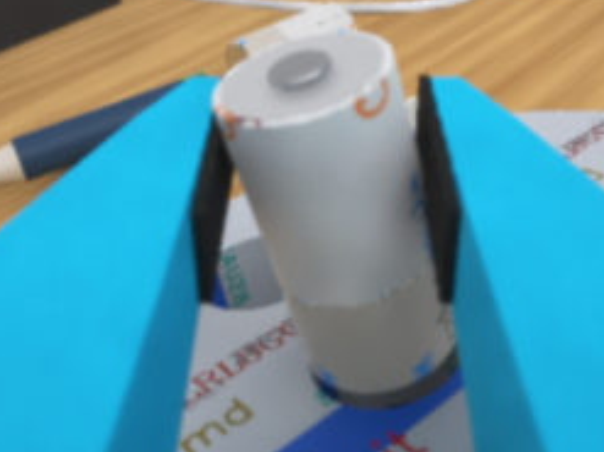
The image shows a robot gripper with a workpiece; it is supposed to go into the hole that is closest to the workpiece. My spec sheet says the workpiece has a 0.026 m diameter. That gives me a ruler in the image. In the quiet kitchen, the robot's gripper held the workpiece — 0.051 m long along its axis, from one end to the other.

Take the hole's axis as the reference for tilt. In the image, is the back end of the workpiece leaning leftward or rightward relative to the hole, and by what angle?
Leftward, 4°

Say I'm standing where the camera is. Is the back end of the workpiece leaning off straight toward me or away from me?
Toward
